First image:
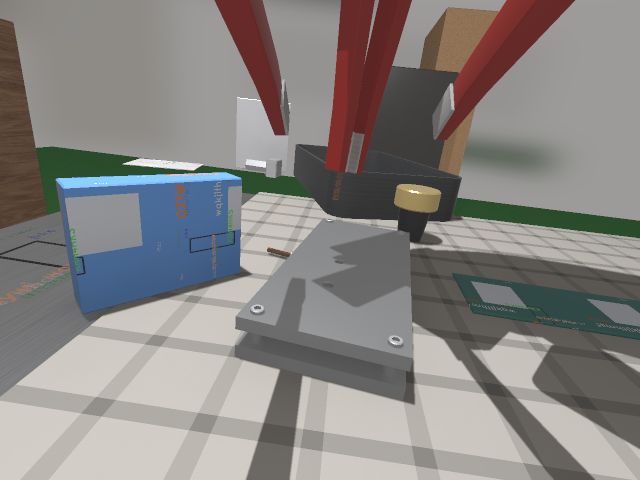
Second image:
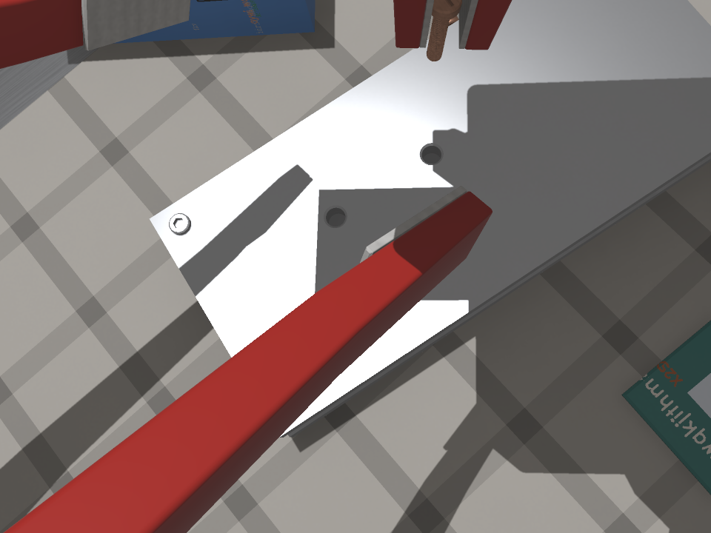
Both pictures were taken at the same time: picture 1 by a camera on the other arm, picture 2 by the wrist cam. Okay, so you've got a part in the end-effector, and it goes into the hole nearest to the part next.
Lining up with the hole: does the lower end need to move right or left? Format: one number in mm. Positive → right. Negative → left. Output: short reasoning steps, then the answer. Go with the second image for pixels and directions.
Lower end at (434, 54), hole at (431, 154)
Gap along the axis ≈ 29.1 mm
Pushed straight in, it lands at (433, 119)
Its miss has a component of 2.3 px right
Scale that way ≈ 4.43 px/mm
Offset = 2.3 / 4.43 = 0.5 mm
=> -0.5
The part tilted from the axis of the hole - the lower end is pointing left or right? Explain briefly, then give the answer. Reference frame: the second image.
Lower end at (434, 54)
10 mm back along its center line: (439, 25)
If it were straight, that would be at (434, 26)
The difference has a component of 5.8 px right
At about 5.73 px/mm, that's 5.8 / 5.73 = 1.0 mm
Its rear end leans asin(1.0 / 10) = 6° that way, so its lower end points left
=> Left
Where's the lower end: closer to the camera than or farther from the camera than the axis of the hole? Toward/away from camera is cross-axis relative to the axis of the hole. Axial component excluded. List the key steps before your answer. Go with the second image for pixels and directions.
The second image: lower end at (434, 54), hole at (431, 154)
The first image: lower end at (335, 199), hole at (339, 261)
Let g be the gap along the axis, d the offset away from the second image's camera, and s the offset to the right in the second image
s ≈ 0.5 mm
In the second image it looks 18.5 mm out along the axis: 0.37 g + 0.93 d = 18.5
In the first image it looks 29.1 mm out along the axis: 0.92 g + 0.26 d + 0.29 s = 29.1
Solving: g = 29.1 mm, d = 8.3 mm
=> Farther
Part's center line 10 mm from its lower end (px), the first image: (339, 178)
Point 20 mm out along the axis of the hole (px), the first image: (344, 222)
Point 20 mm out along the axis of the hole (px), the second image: (431, 116)
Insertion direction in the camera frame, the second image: [0.10, 0.22, 0.97]
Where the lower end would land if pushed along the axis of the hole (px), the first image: (328, 255)
